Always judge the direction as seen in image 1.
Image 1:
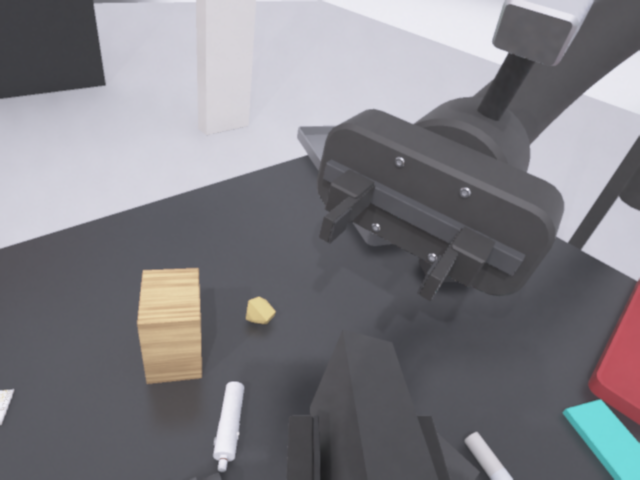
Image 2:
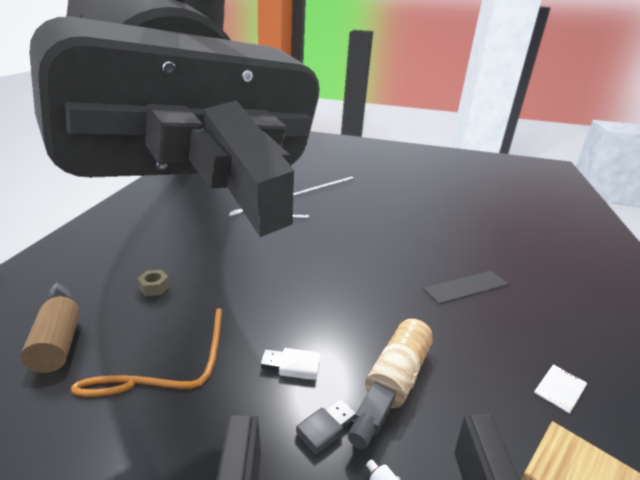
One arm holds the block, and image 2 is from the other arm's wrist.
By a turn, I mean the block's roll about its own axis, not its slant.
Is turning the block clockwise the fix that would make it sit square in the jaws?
no
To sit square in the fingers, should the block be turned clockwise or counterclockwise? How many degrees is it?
counterclockwise, 18.1 degrees
